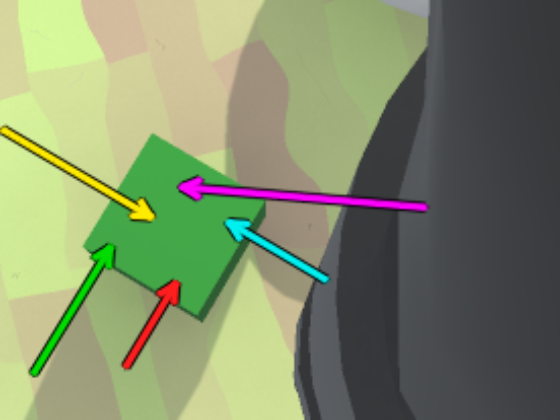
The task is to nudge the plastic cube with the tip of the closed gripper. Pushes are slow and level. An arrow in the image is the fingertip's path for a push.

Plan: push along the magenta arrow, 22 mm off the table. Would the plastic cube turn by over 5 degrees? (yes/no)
yes
